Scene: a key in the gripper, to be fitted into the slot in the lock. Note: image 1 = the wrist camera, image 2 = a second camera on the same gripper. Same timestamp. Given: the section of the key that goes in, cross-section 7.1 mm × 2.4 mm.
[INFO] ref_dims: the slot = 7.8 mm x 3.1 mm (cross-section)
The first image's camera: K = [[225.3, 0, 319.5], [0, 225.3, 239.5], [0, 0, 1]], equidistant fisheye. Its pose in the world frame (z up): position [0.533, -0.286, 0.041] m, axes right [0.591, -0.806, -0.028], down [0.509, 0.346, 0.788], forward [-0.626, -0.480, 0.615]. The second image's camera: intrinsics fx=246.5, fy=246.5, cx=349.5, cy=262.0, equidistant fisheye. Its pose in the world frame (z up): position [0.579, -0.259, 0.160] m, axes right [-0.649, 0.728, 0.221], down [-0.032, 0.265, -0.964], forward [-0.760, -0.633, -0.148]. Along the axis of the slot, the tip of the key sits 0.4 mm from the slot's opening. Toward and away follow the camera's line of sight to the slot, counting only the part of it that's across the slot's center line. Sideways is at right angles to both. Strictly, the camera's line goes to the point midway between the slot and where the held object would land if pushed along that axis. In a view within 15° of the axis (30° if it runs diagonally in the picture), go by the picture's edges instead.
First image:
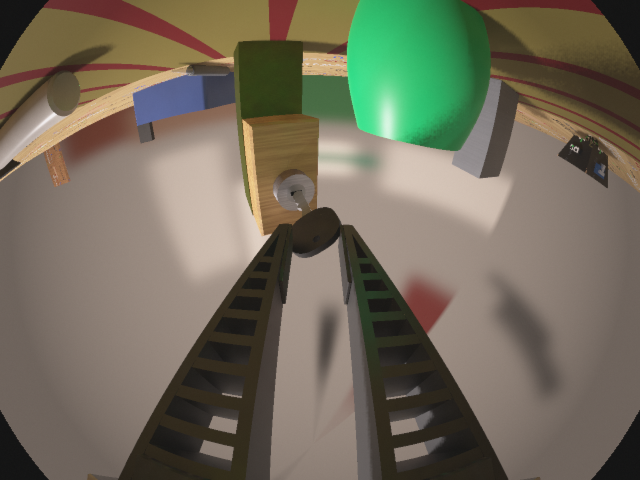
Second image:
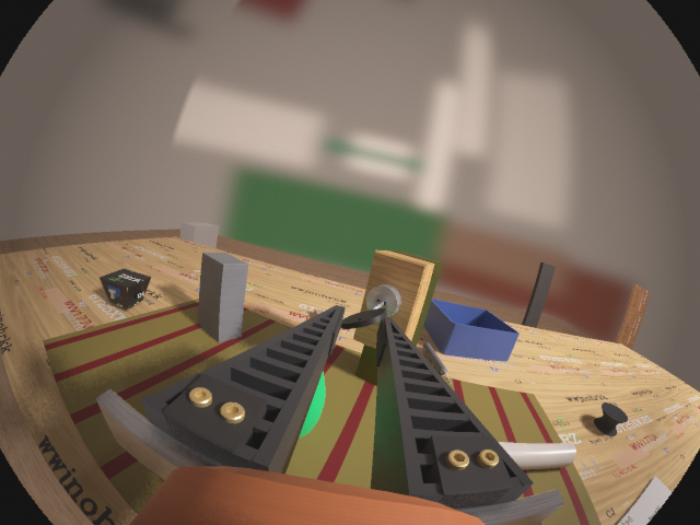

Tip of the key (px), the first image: (296, 193)
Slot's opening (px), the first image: (296, 193)
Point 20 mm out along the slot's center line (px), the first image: (307, 206)
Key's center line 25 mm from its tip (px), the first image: (305, 211)
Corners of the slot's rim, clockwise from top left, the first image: (290, 191), (301, 189), (301, 194), (290, 196)
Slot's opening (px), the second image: (381, 302)
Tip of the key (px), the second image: (380, 302)
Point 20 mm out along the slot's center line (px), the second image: (370, 307)
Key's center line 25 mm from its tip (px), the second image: (372, 310)
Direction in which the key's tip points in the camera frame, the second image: [0.36, -0.07, 0.93]
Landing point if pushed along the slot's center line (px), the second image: (381, 302)
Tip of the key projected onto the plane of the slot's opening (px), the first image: (296, 193)
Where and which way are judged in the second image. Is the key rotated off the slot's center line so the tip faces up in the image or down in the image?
Up
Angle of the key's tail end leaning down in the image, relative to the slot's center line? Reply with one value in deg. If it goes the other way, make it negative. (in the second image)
6
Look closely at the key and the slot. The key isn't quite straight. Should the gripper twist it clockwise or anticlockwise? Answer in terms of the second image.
clockwise
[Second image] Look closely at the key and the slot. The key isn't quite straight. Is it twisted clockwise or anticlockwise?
anticlockwise
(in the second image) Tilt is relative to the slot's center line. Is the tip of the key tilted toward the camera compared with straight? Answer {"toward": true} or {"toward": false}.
{"toward": false}
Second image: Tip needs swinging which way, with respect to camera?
Toward the camera.
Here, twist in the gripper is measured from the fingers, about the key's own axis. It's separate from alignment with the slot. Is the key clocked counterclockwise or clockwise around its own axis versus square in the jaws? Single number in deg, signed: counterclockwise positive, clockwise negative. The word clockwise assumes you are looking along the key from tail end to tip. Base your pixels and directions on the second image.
30
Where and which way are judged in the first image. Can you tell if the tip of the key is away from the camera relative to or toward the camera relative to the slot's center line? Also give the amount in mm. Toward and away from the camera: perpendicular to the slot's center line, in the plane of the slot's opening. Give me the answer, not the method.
0 mm
